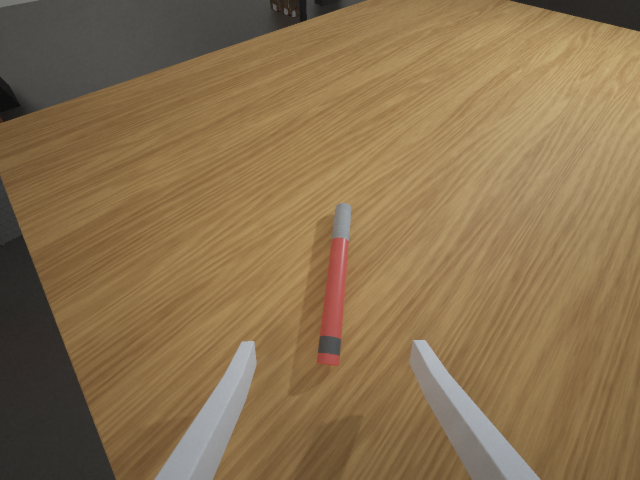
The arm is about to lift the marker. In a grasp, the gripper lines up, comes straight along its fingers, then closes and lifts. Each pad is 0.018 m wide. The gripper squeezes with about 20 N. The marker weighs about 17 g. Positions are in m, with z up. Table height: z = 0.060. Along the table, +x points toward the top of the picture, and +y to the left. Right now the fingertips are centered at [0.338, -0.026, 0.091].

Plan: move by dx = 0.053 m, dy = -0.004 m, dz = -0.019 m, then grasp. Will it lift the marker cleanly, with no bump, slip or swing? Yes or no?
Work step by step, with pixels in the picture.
Open fingertips: [275, 282] and [395, 281]
Their height above the table: 0.013 m
Way in: clear.
The fingers overlap it by 0.016 m from their tips.
Width at the pads: 0.016 m
Once gripped, the pads press on it about 10° from head-on.
Weight: about 17 g
Center of mass: [337, 271]
The pads can hold that.
Answer: Yes
